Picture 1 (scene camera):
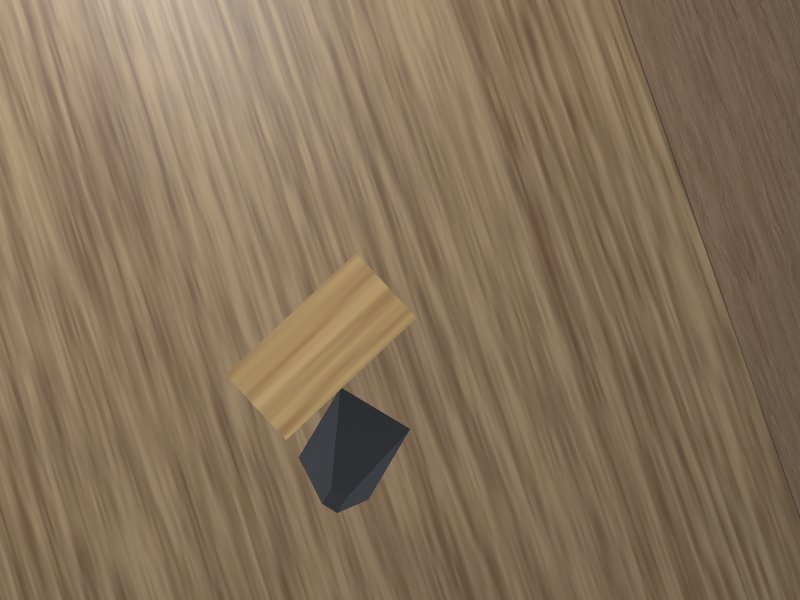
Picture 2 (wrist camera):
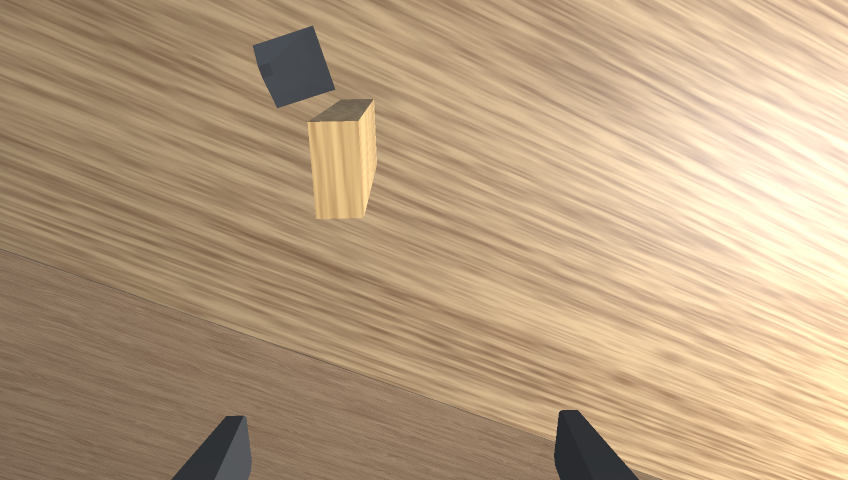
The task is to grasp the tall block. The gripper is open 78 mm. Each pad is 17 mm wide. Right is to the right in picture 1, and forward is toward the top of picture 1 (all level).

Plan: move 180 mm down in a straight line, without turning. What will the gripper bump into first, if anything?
Nothing
